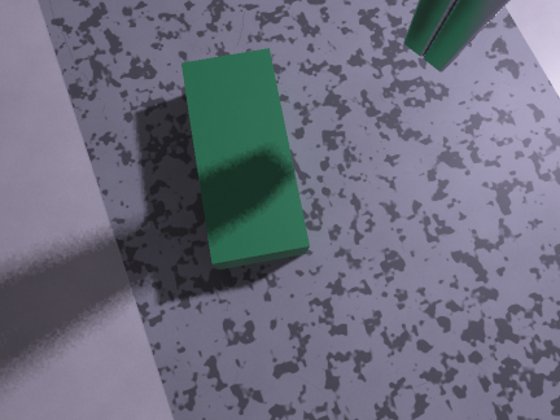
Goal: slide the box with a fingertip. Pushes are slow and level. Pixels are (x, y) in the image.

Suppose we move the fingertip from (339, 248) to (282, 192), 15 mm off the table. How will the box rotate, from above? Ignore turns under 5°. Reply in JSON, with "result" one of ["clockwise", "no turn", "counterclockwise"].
{"result": "clockwise"}
